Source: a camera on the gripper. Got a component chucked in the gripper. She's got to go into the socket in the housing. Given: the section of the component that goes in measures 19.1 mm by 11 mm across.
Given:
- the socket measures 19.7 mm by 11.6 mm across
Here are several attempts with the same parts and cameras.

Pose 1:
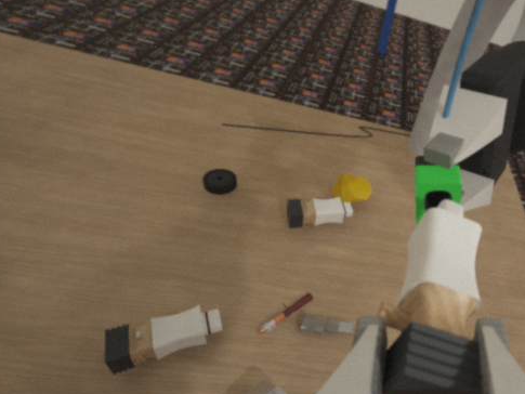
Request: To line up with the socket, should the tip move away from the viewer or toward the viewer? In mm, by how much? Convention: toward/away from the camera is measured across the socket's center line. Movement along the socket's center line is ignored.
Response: 10.3 mm away

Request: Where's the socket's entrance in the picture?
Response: (437, 206)

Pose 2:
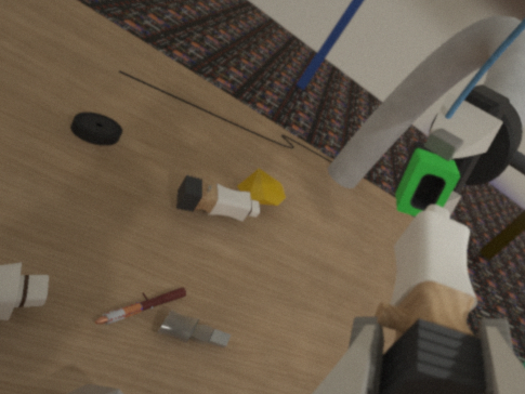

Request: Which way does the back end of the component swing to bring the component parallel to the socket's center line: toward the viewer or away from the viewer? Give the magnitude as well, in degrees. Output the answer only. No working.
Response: 4° toward

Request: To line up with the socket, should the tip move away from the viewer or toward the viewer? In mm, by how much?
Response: 1.8 mm toward

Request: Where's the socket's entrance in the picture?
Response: (427, 193)

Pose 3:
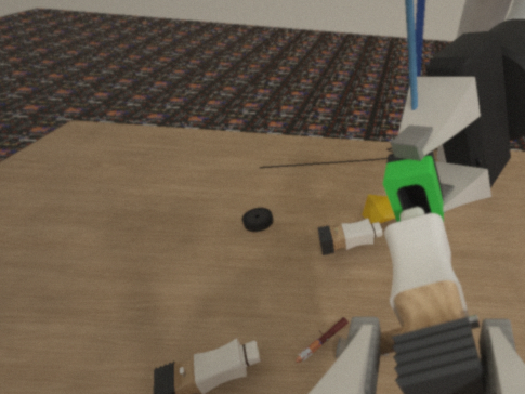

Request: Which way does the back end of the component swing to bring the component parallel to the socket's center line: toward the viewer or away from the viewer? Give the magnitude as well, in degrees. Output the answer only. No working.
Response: 2° away

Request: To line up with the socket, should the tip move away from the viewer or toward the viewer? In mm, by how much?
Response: 5.7 mm toward

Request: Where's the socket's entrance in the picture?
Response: (414, 203)

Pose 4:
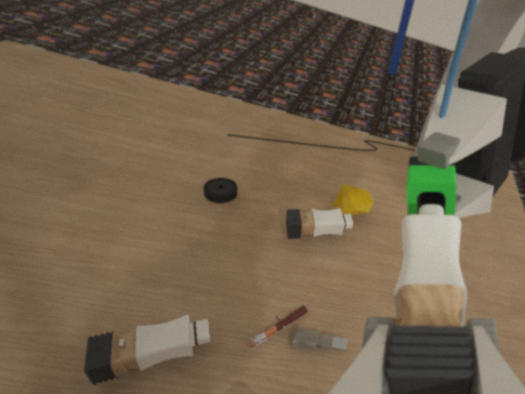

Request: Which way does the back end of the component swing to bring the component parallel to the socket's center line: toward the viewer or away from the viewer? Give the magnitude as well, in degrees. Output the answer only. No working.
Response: 0°

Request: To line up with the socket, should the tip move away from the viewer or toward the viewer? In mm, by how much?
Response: 0.0 mm

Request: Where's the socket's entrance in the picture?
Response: (431, 209)
